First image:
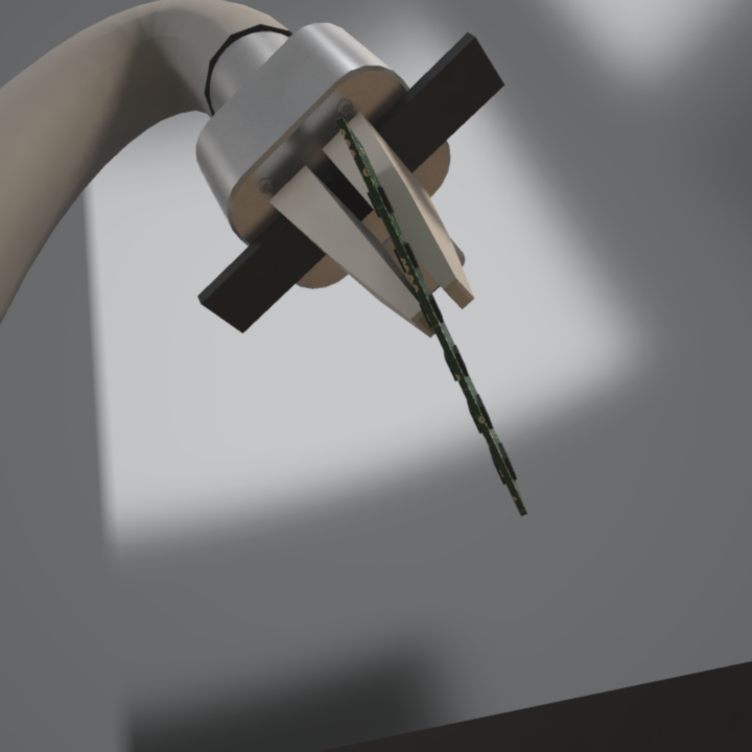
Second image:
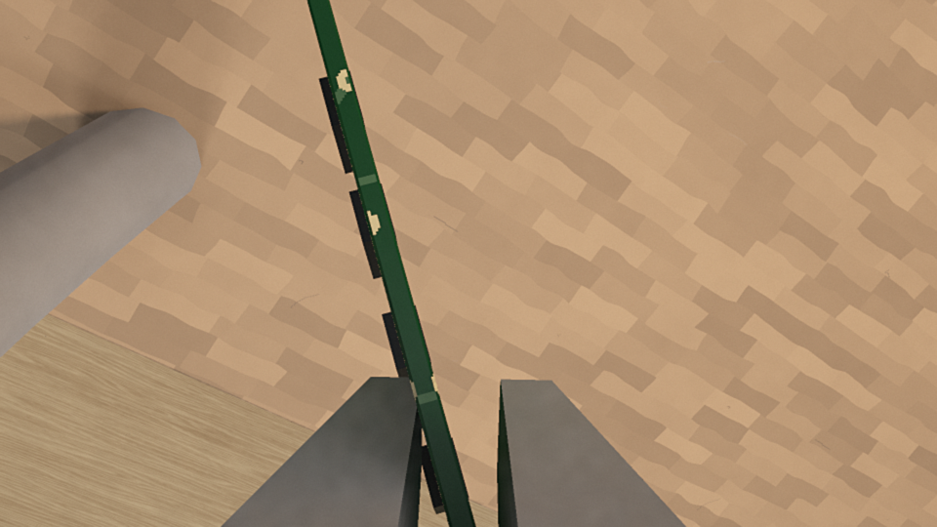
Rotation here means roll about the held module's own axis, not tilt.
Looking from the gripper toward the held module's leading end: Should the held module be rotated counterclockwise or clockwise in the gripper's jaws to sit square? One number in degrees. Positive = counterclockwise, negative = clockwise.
-17
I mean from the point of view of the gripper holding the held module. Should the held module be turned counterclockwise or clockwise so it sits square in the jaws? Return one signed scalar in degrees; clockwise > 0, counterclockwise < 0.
17
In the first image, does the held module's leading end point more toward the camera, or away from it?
Toward
